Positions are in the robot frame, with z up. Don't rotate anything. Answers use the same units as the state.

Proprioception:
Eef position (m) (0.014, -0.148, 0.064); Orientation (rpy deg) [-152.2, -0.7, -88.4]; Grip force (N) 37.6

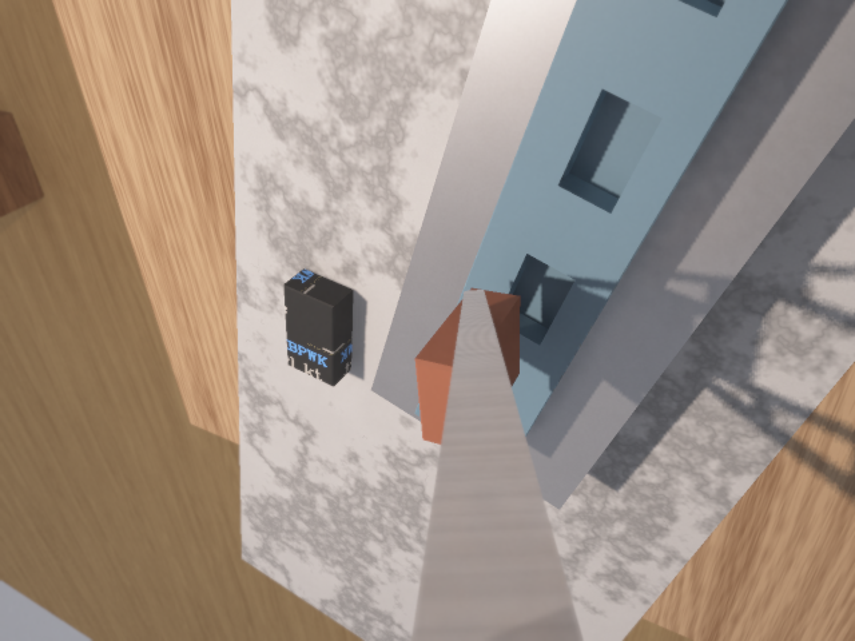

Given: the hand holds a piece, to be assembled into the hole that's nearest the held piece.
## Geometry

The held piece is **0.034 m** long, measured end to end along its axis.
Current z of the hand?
0.064
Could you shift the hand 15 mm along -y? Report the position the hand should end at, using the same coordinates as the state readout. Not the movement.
(0.014, -0.163, 0.064)
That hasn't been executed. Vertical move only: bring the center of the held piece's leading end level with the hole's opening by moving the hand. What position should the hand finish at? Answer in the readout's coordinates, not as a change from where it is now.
(0.014, -0.148, 0.054)
